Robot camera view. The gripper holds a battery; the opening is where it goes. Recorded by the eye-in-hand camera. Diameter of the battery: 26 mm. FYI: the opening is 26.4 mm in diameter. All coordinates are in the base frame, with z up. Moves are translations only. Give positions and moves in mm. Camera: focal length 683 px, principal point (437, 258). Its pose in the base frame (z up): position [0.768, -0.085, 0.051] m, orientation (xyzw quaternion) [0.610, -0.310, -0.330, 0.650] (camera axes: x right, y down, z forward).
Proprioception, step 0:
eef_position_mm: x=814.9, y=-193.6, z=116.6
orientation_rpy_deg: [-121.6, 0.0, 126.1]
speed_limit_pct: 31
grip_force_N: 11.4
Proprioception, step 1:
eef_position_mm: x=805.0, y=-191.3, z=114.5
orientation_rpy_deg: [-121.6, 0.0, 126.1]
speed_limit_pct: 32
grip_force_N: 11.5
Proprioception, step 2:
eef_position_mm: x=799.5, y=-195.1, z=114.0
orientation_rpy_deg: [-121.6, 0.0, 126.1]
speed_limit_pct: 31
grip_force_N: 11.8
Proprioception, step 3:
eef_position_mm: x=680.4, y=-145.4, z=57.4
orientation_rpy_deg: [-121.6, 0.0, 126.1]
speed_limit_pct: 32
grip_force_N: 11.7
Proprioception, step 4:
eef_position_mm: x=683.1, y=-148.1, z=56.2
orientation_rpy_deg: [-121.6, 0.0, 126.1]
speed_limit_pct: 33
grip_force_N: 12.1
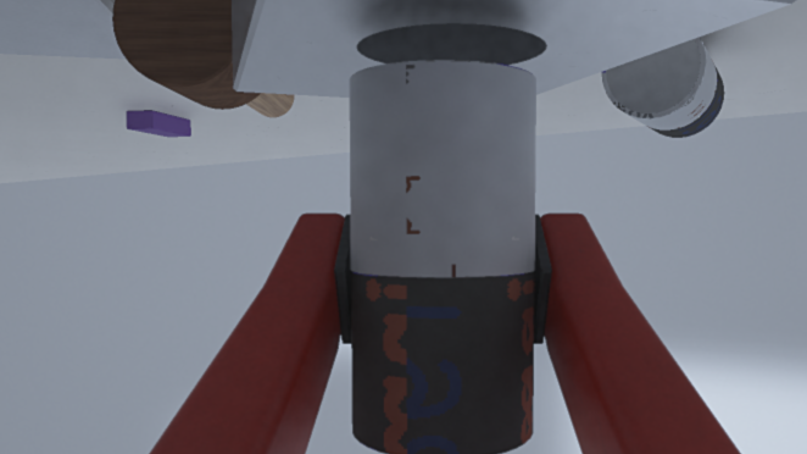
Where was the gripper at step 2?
x=799.5, y=-195.1, z=114.0
